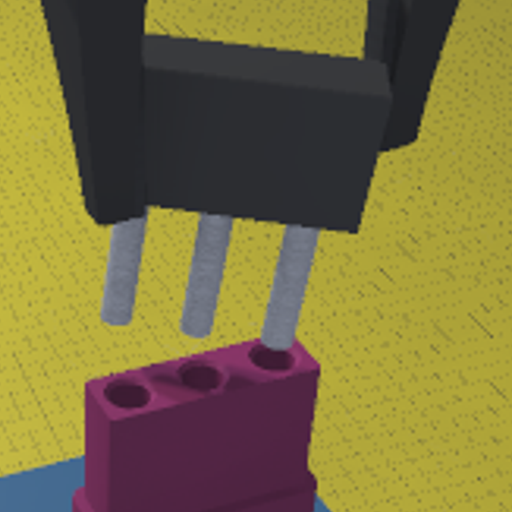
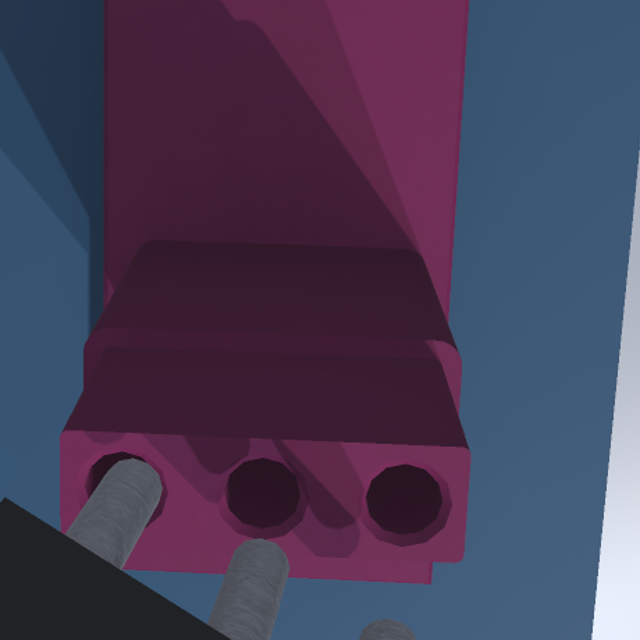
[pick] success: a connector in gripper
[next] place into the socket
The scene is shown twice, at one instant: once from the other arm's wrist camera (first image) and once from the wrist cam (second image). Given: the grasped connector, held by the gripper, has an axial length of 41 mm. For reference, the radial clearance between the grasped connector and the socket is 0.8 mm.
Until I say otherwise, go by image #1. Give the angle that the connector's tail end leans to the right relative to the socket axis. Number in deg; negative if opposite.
+5.9

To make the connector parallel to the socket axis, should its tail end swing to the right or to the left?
left

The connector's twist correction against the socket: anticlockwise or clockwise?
The twist correction is anticlockwise.

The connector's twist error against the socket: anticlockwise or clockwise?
The twist error is clockwise.

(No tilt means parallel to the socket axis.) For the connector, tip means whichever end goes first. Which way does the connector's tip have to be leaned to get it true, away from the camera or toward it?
Away

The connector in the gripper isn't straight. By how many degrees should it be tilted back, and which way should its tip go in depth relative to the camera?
3.3°, tip away from the camera

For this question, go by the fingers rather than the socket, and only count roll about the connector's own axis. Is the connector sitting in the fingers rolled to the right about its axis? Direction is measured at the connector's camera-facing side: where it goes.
no

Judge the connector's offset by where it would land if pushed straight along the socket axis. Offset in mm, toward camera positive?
-2.6 mm
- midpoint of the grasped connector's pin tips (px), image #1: (195, 329)
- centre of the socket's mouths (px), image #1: (203, 374)
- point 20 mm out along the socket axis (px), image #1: (211, 259)
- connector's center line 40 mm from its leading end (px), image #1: (244, 69)
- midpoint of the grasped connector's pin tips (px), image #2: (260, 565)
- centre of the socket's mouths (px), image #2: (262, 496)
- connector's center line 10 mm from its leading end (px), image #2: (239, 630)
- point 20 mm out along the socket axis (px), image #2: (251, 620)
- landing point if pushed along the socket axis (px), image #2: (263, 530)
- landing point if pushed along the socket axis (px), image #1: (193, 363)

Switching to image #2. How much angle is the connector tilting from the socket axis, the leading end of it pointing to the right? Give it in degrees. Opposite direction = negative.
+6.8

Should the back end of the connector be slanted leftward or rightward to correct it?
It should be slanted rightward.
